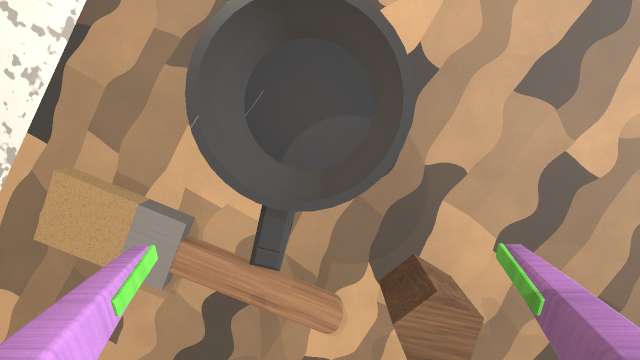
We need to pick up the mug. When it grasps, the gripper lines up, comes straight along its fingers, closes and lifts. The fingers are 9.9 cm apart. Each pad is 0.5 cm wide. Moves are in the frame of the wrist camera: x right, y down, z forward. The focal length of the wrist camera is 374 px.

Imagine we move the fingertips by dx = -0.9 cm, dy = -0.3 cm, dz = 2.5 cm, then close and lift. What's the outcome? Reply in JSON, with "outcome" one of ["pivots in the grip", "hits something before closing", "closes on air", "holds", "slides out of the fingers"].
{"outcome": "closes on air"}

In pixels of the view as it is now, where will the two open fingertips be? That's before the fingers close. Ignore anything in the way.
(161, 229) and (437, 227)
